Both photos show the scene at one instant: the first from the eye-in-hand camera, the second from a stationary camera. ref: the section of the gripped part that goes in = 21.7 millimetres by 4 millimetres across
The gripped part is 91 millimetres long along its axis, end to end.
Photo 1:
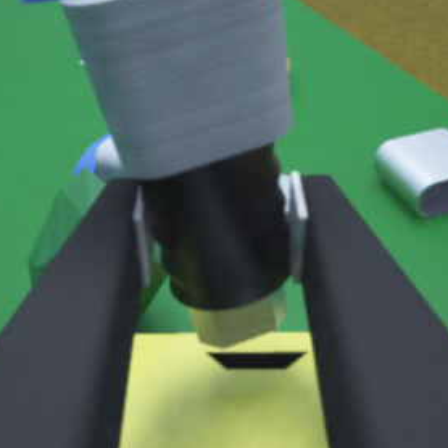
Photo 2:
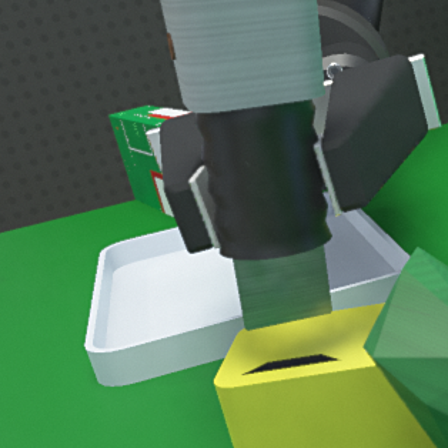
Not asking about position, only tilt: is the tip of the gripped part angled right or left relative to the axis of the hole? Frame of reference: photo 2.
Left
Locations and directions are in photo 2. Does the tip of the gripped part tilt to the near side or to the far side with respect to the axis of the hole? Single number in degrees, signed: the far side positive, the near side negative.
2
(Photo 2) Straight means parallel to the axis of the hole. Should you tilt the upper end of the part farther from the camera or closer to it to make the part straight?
farther
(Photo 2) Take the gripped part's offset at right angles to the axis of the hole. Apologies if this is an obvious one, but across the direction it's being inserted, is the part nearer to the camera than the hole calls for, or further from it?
further
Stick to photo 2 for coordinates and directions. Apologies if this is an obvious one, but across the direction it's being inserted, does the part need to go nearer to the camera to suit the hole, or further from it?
nearer
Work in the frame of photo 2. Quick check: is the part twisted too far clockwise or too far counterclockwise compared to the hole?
counterclockwise
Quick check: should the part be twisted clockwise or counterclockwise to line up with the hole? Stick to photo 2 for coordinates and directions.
clockwise
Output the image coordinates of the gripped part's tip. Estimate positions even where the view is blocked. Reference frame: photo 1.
[247, 334]
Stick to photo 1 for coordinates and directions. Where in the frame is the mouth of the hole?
[256, 360]
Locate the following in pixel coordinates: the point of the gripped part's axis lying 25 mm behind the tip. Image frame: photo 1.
[227, 250]
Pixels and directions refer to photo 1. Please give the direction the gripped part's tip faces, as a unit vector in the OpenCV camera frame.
[0.20, 0.79, 0.58]
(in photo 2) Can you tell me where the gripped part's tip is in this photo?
[288, 319]
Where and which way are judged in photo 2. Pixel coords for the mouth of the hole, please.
[292, 362]
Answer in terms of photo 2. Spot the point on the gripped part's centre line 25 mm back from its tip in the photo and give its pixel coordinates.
[272, 221]
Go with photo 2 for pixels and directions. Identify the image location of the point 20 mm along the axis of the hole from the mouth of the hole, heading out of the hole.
[272, 288]
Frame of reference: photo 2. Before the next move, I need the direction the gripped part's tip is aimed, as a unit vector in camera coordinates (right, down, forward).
[0.08, 0.91, 0.41]
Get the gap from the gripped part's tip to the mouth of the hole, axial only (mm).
11
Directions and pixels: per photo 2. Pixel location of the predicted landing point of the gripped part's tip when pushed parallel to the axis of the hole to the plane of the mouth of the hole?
[298, 359]
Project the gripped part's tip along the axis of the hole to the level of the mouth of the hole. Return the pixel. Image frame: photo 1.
[250, 365]
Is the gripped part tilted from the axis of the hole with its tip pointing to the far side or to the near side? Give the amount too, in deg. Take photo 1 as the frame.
1 degree to the near side
